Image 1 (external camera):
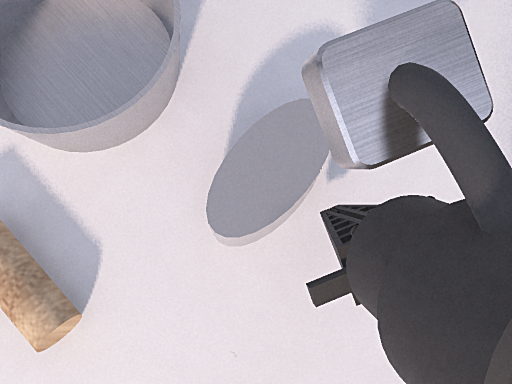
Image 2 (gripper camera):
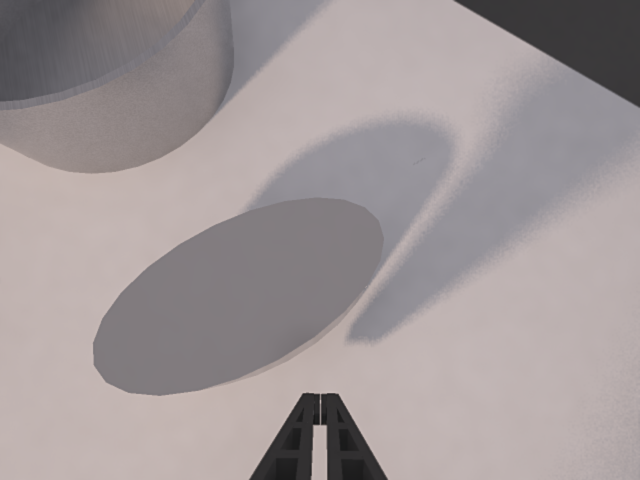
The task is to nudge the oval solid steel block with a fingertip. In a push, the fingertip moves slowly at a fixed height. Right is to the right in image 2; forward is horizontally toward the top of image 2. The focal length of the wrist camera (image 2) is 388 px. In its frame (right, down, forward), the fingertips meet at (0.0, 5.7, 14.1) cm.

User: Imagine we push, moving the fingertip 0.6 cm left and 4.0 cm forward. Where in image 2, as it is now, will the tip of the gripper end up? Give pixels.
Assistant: (306, 289)

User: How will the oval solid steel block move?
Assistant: It slides, and turns counterclockwise by about 25° (seen from above).

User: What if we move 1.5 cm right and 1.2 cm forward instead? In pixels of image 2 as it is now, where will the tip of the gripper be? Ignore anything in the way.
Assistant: (359, 365)

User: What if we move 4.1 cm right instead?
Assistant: (433, 398)

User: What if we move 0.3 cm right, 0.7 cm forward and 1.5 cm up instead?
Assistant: (329, 380)
